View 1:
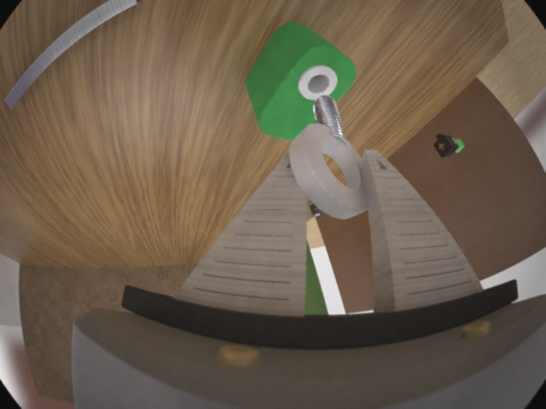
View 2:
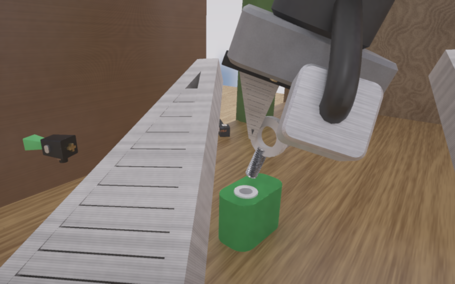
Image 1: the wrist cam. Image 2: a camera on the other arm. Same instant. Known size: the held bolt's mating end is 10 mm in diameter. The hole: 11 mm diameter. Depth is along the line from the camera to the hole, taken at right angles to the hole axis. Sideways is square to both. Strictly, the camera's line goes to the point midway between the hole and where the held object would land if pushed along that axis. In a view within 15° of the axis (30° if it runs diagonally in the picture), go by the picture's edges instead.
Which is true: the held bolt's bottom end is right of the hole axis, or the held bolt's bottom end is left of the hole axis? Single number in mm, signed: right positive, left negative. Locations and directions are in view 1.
-3.4

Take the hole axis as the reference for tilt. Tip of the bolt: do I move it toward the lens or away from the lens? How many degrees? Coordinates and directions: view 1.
Toward the lens, 16°

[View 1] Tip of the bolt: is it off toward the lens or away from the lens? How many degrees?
Away from the lens, 16°

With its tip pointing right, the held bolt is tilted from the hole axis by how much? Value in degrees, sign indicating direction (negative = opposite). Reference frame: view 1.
11

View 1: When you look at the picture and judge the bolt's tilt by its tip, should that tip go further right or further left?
The tip should go further left.
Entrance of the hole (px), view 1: (319,84)
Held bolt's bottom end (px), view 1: (324,104)
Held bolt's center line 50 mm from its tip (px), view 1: (340,207)
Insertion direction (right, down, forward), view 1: [-0.25, -0.88, 0.40]
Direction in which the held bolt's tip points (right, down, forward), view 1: [0.08, -0.87, 0.49]
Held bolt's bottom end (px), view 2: (251,174)
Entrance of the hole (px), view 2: (245,190)
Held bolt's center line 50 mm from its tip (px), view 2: (276,121)
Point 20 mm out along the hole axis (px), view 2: (247,168)
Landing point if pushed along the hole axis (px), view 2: (250,190)
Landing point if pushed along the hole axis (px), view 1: (312,86)

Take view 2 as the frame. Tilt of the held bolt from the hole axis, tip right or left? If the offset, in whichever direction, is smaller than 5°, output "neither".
Left

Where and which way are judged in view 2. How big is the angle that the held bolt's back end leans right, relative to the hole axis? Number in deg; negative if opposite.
18

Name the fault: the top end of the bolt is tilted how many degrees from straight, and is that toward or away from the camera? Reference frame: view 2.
7 degrees toward the camera

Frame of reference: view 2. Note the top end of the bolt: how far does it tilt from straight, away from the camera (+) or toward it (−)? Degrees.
-7°
